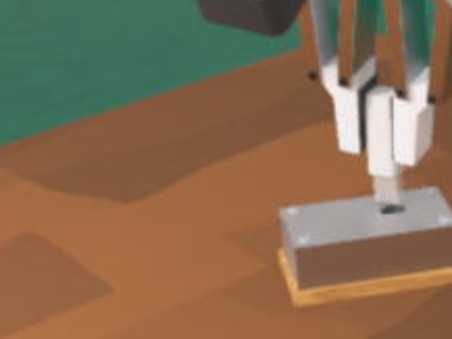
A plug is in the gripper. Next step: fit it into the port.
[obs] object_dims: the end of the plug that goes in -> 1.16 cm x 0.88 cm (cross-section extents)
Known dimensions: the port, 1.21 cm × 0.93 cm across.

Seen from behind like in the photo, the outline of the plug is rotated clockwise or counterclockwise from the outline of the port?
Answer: clockwise
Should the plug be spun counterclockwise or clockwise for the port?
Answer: Counterclockwise
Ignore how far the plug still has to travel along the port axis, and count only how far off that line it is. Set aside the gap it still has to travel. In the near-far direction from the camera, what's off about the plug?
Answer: It's too far from the camera.
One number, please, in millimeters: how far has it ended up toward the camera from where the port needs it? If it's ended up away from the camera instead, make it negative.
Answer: -7 mm
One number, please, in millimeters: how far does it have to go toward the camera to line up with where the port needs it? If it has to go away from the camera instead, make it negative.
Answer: +7 mm
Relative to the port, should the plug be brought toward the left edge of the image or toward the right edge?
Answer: It should be brought toward the right edge.
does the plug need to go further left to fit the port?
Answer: no
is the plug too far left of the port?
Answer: yes
